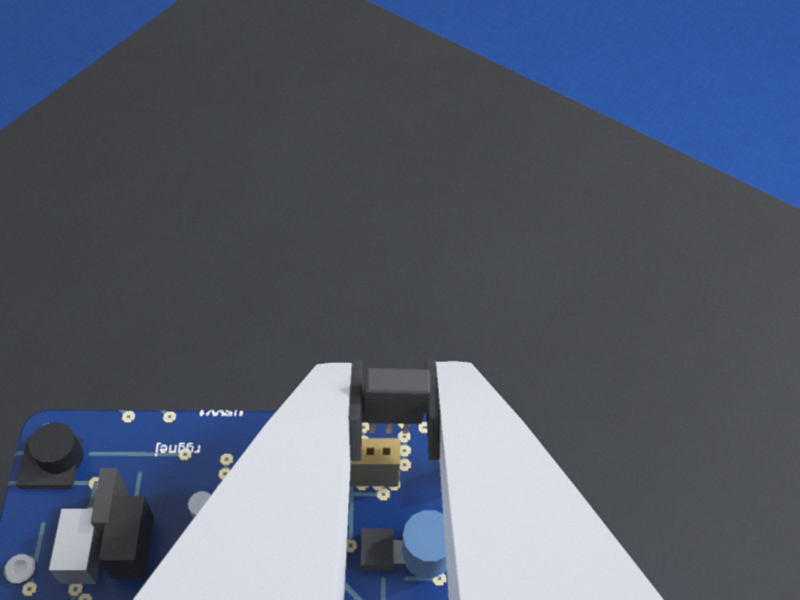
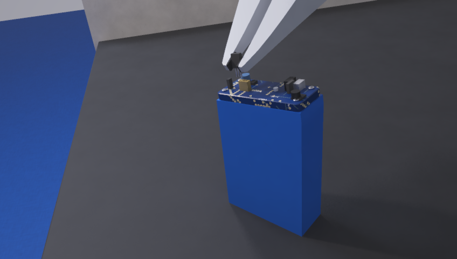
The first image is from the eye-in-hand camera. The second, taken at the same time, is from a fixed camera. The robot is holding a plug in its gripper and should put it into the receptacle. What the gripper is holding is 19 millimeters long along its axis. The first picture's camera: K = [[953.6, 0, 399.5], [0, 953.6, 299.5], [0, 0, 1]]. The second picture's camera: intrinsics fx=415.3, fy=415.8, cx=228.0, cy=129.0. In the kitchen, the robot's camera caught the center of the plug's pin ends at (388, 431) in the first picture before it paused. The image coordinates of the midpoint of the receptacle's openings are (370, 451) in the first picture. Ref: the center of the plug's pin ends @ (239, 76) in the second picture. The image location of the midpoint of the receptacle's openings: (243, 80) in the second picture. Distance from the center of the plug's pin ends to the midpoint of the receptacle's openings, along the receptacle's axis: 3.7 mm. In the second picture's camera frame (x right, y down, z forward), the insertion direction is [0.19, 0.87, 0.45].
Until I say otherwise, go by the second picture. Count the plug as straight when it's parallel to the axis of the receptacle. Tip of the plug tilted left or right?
Left

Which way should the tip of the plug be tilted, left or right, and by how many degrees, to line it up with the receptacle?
Right, 2 degrees
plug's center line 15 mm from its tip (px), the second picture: (236, 58)
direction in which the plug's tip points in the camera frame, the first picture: [-0.08, 0.47, 0.88]

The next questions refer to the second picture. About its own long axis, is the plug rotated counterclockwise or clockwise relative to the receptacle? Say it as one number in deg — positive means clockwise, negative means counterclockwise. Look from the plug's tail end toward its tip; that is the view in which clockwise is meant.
0

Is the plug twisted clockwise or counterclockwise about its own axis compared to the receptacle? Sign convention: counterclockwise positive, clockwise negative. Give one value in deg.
0
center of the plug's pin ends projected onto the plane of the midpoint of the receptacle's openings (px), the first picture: (388, 442)
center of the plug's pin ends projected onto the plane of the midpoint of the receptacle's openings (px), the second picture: (240, 81)

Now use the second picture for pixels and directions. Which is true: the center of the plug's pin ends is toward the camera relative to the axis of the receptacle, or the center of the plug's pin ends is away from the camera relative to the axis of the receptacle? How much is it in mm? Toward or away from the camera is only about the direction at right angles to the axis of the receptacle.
away, 0.7 mm

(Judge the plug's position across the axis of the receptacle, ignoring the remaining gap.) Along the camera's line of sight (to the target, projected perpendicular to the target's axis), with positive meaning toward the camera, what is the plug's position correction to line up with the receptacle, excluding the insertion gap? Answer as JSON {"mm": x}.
{"mm": 0.7}

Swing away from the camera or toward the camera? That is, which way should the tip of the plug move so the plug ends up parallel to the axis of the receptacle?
away

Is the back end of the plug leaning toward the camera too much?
No
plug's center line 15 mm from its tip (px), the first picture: (395, 392)
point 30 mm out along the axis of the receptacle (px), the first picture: (370, 348)
